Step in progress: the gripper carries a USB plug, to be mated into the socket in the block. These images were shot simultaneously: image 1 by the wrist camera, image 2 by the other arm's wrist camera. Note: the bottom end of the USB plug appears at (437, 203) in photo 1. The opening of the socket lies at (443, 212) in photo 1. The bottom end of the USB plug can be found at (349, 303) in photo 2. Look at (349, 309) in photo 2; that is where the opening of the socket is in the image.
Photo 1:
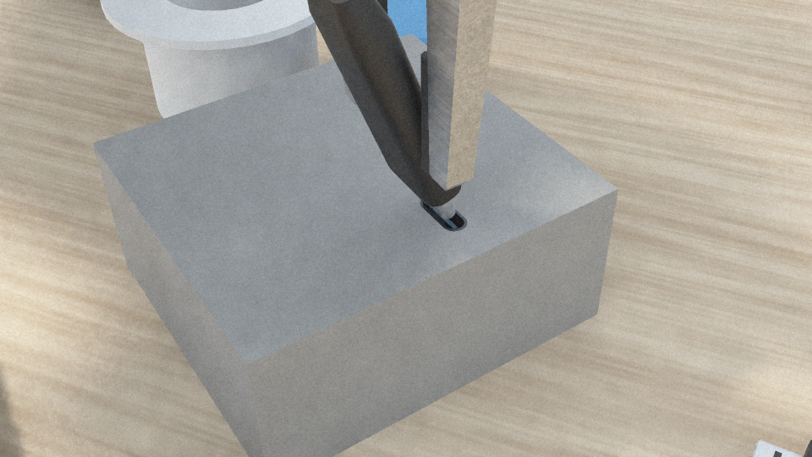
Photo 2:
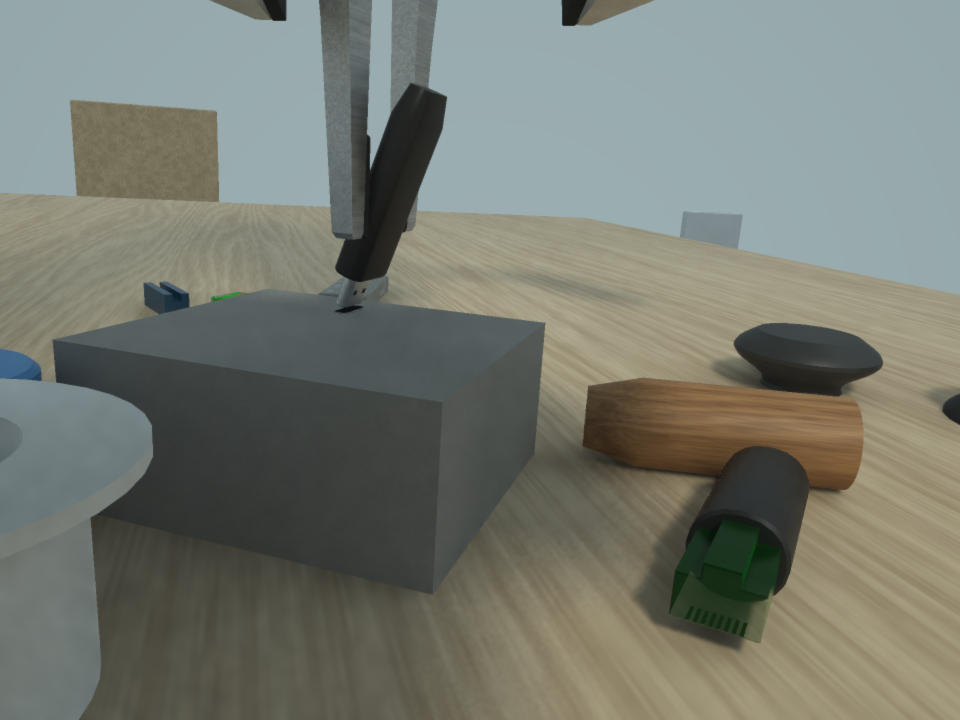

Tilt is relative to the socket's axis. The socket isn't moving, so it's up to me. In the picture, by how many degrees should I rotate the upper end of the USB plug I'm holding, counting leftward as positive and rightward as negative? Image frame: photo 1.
-16.5°
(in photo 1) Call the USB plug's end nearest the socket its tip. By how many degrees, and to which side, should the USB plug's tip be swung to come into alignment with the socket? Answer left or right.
16.5 degrees, left
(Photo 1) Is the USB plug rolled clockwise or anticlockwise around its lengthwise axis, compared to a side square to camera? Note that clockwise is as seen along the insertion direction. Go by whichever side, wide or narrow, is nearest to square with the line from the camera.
Anticlockwise
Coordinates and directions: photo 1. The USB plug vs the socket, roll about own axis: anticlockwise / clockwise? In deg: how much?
Clockwise, 1.6 degrees
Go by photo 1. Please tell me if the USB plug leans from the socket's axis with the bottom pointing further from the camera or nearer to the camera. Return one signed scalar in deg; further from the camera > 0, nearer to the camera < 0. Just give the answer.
+12.3
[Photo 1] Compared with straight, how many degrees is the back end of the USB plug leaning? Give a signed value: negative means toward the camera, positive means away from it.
-12.3°
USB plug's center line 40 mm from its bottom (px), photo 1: (347, 10)
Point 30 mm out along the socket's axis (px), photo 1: (445, 43)
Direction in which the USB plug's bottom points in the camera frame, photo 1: [0.31, 0.58, 0.76]
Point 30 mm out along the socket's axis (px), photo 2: (352, 160)
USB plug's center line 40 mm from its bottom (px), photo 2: (419, 116)
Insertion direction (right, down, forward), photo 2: [-0.06, 0.97, 0.25]
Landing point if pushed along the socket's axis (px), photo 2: (348, 310)
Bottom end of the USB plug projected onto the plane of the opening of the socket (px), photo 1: (437, 210)
